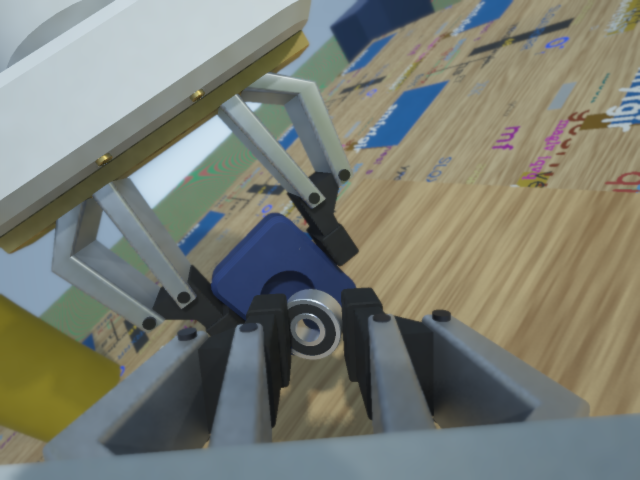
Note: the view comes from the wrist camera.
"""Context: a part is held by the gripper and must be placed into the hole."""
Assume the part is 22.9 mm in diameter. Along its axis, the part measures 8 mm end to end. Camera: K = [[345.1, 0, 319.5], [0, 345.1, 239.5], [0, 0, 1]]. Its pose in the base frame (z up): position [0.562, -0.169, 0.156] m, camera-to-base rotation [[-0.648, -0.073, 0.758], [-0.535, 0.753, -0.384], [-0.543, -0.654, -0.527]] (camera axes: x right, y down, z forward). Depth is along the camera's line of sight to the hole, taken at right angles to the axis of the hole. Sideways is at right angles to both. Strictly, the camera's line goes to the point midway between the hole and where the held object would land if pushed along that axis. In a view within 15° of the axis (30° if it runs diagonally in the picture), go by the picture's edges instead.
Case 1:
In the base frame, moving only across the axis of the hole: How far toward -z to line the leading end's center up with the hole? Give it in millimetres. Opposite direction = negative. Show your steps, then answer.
Move to the right ≈ -4.6 mm, along [-0.41, -0.89, -0.22]
Move away from the viewer ≈ -2.1 mm, along [-0.13, 0.30, -0.95]
z: -4.6 × -0.22 + -2.1 × -0.95 = 3.0 mm
So: -3.0
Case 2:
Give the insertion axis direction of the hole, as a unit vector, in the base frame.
[0.90, -0.36, -0.24]
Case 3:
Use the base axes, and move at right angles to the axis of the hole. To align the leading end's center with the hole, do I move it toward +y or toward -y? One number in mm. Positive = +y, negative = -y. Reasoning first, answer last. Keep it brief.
Move to the right ≈ -4.6 mm, along [-0.41, -0.89, -0.22]
Move away from the viewer ≈ -2.1 mm, along [-0.13, 0.30, -0.95]
y: -4.6 × -0.89 + -2.1 × 0.3 = 3.5 mm
So: +3.5
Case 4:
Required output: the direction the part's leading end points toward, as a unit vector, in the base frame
[0.58, -0.68, -0.45]
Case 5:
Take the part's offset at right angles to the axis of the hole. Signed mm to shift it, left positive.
4.6 mm
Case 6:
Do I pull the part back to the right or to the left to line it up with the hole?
left
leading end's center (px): [313, 318]
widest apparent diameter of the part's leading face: 64 px
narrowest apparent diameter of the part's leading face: 55 px
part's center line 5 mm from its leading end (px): [310, 325]
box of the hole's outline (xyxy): [260, 271, 315, 325]
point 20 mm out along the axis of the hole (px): [298, 317]
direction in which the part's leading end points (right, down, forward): [0.23, -0.26, 0.94]
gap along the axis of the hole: 22.9 mm
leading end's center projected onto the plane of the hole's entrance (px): [300, 297]
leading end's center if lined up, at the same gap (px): [300, 320]
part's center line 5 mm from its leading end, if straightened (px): [317, 324]
